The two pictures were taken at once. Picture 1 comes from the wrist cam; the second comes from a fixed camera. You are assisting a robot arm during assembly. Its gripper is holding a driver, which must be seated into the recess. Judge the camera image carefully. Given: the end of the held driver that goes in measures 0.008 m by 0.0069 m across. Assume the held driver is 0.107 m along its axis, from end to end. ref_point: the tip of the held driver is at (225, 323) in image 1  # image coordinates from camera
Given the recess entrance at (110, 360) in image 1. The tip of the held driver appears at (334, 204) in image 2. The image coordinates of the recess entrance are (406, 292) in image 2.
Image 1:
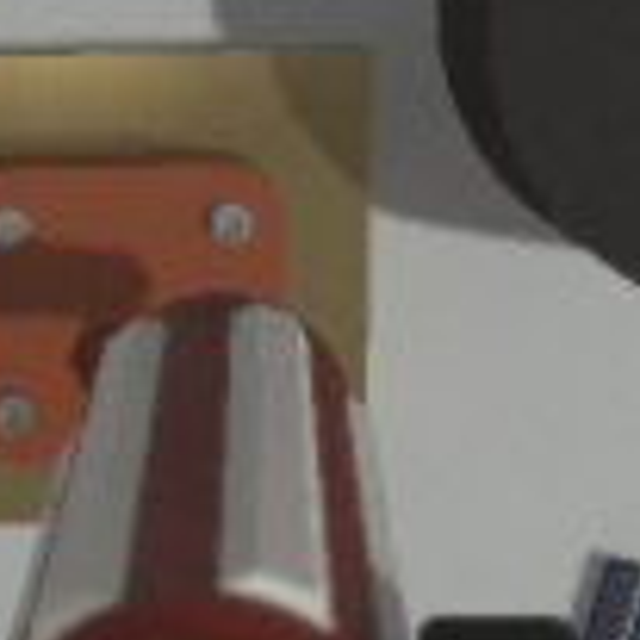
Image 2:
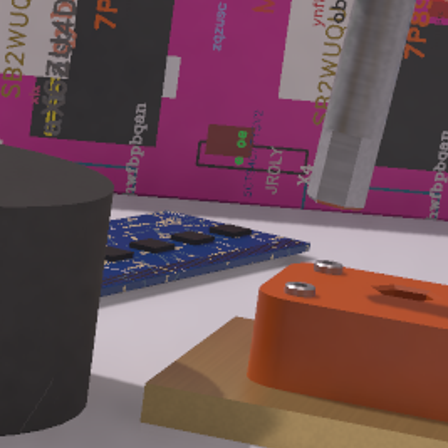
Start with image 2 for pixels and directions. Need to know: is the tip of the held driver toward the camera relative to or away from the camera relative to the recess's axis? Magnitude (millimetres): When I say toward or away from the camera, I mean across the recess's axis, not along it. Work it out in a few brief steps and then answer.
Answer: Image 2: tip at (334, 204), recess at (406, 292)
Image 1: tip at (225, 323), recess at (110, 360)
Let g be the gap along the axis, d the offset away from image 2's camera, and s the offset to the right in image 2
s ≈ -11.4 mm
In image 2 it looks 10.4 mm out along the axis: 0.98 g + 0.19 d = 10.4
In image 1 it looks -1.9 mm out along the axis: 0.22 g + 0.98 d + 0.04 s = -1.9
Solving: g = 11.4 mm, d = -4.0 mm
=> Toward, 4.0 mm

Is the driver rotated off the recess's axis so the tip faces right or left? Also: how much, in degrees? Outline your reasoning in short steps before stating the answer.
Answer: Tip at (334, 204)
20 mm back along its center line: (370, 59)
If it were straight, that would be at (355, 56)
The difference has a component of 14.5 px right
At about 7.59 px/mm, that's 14.5 / 7.59 = 1.9 mm
Its rear end leans asin(1.9 / 20) = 5° that way, so its tip points left
=> Left, 5 deg
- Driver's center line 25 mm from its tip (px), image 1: (221, 392)
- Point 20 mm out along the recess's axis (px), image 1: (116, 407)
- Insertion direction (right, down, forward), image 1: [-0.01, -0.26, 0.97]
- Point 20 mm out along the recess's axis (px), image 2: (429, 148)
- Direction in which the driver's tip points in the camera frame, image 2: [-0.21, 0.96, 0.21]
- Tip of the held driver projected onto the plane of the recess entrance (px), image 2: (322, 285)
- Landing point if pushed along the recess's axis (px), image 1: (216, 301)

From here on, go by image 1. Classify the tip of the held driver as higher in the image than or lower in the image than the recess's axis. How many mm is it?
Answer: Higher, 6.0 mm

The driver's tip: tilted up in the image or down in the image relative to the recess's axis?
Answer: Up

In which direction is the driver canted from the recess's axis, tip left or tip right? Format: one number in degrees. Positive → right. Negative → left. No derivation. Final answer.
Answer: 5
